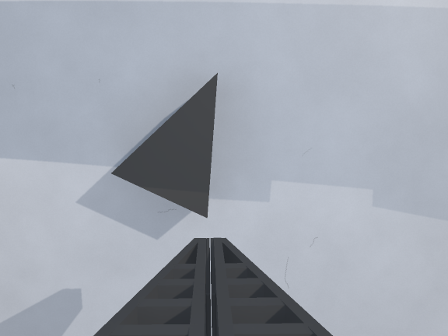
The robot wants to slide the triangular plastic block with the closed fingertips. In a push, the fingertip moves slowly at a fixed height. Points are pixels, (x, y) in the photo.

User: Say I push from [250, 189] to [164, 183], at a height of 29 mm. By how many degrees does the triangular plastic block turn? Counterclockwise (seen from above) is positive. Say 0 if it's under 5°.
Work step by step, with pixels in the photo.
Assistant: In the photo, it goes mostly left.
The center of mass is at [181, 151].
The push's line passes below the center of mass.
Pushing left, below the center of mass, turns it clockwise.
Answer: -45
